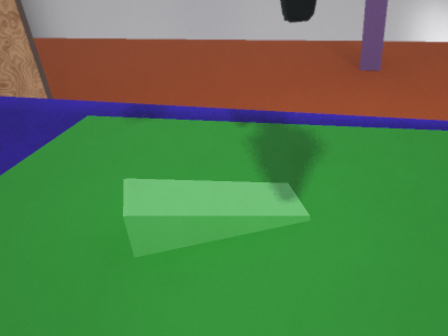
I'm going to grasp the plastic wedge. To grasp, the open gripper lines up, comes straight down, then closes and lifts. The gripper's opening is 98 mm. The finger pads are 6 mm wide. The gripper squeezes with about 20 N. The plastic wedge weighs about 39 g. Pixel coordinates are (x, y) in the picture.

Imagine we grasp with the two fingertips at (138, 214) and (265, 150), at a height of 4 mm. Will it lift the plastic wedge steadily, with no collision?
No
